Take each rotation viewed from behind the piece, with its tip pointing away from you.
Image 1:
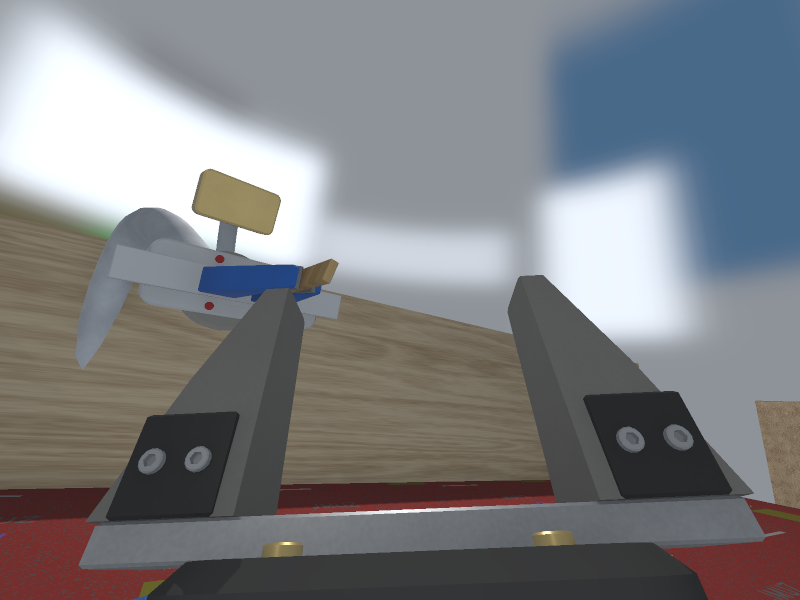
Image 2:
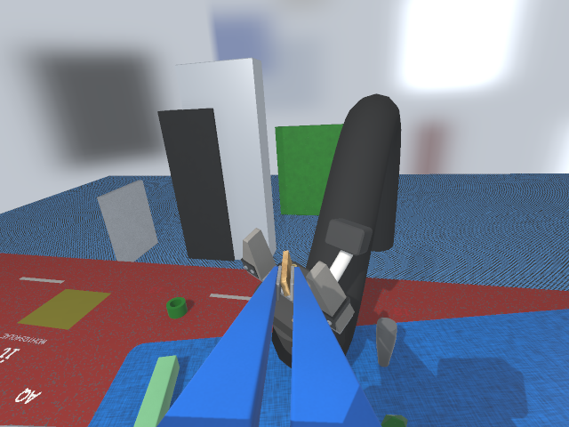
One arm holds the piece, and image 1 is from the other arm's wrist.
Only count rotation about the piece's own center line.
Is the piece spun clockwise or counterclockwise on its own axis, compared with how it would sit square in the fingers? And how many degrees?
Counterclockwise, 15.3 degrees
